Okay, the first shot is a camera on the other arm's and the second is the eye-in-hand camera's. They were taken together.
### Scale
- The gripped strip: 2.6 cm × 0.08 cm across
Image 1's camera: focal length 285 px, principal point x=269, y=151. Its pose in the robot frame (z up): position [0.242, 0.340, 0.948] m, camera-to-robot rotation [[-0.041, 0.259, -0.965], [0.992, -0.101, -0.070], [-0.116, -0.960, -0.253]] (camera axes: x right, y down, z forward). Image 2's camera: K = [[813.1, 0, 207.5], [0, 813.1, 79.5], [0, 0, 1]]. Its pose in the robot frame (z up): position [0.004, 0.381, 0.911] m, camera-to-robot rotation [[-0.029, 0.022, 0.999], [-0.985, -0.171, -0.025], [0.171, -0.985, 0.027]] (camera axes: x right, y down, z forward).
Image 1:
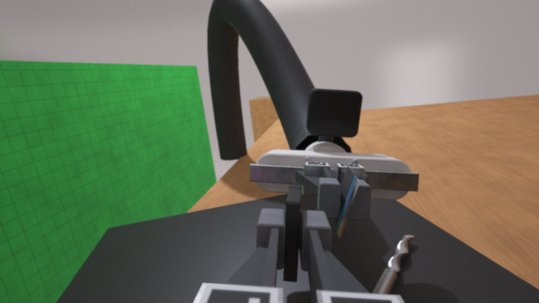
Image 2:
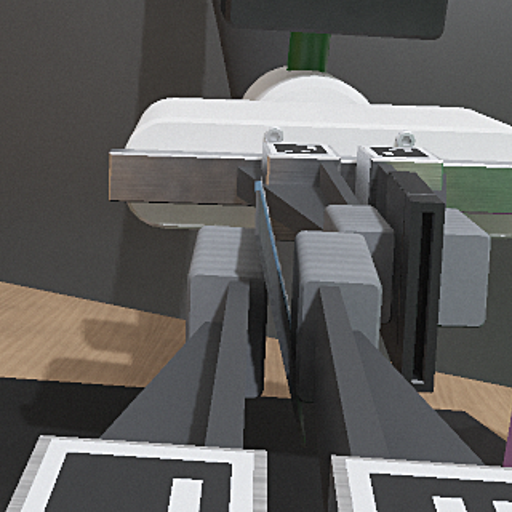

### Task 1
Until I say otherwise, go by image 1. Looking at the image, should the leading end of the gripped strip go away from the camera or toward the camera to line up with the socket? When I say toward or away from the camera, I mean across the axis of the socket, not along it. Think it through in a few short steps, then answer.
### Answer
Image 1: leading end at x=349, y=209, socket at x=294, y=218
Image 2: leading end at x=275, y=256, socket at x=422, y=298
Let g be the gap along the axis, d the offset away from image 1's camera, and s the offset to the right in image 1
s ≈ 23.5 mm
In image 1 it looks 6.5 mm out along the axis: 0.36 g - 0.9 d + 0.24 s = 6.5
In image 2 it looks -15.1 mm out along the axis: 0.39 g + 0.69 d - 0.62 s = -15.1
Solving: g = 0.2 mm, d = -0.9 mm
Final answer: Away
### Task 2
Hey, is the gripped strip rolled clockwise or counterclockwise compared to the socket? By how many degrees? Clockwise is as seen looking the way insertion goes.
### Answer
Counterclockwise, 14°
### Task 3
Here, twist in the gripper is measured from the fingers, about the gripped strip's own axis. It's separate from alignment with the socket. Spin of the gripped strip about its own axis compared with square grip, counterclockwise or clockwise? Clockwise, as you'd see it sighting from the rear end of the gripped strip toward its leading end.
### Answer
Counterclockwise
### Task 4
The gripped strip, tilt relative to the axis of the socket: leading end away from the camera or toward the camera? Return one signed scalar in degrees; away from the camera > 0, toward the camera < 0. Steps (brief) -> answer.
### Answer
Leading end at x=349, y=209
20 mm back along its center line: x=343, y=196
If it were straight, that would be at x=343, y=196
The difference has a component of 0.0 px toward the camera
At about 1.97 px/mm, that's 0.0 / 1.97 = 0.0 mm
Its rear end leans asin(0.0 / 20) = 0° that way
Final answer: 0
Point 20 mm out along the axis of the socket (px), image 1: x=296, y=203
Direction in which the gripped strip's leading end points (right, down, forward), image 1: [-0.13, 0.14, -0.98]
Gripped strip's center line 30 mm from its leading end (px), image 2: x=280, y=334
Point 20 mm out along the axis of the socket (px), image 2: x=453, y=353
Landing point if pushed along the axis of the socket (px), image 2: x=275, y=256
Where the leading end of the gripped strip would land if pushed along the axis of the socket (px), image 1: x=349, y=210
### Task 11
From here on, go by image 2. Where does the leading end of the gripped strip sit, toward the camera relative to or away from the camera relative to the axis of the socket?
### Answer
Toward
